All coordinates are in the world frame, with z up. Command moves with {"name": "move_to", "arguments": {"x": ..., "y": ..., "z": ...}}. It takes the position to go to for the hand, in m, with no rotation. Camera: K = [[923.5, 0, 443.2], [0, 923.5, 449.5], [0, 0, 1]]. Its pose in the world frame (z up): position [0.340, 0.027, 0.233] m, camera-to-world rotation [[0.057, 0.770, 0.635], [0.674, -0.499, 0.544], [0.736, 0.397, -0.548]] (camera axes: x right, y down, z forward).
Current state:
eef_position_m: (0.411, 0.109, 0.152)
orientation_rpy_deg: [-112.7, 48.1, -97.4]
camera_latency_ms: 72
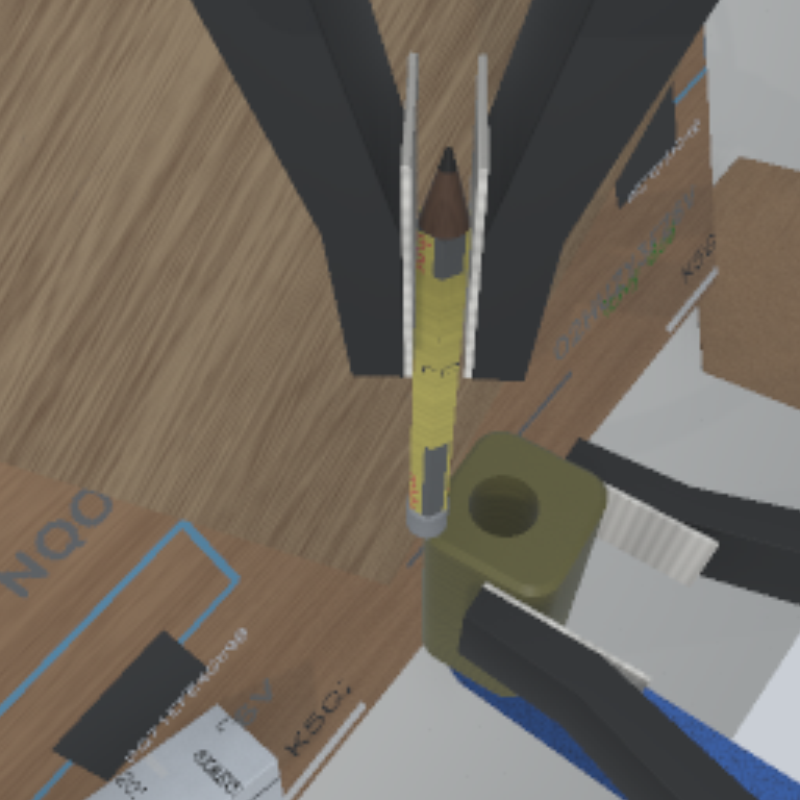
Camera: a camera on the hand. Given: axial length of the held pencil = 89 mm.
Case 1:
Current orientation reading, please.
[-112.7, 48.1, -97.4]
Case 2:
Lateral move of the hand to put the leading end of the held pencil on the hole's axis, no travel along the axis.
{"name": "move_to", "arguments": {"x": 0.411, "y": 0.123, "z": 0.160}}
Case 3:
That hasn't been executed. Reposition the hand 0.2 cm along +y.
{"name": "move_to", "arguments": {"x": 0.411, "y": 0.111, "z": 0.152}}
